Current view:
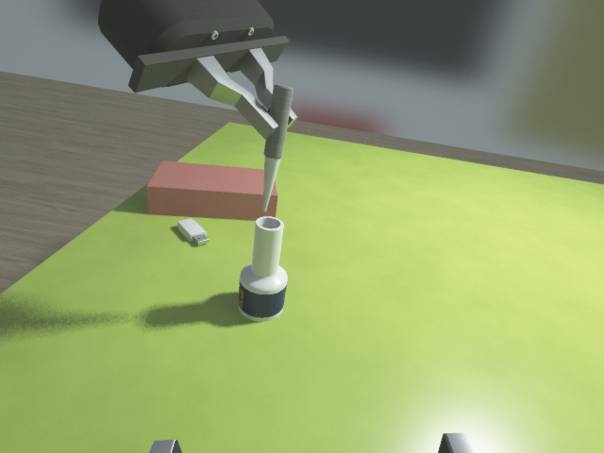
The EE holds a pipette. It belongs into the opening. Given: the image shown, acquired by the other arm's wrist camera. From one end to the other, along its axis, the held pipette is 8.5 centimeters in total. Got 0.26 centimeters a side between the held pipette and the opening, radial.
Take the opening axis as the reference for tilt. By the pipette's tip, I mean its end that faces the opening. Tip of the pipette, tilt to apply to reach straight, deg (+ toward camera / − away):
-5°

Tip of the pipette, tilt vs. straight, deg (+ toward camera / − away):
5°

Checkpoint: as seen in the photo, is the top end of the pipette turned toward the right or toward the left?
right

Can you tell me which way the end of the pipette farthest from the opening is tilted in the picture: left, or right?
Right

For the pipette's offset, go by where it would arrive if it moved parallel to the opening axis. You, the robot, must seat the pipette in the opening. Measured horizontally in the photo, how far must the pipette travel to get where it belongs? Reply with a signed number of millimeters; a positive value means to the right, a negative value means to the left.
+5 mm
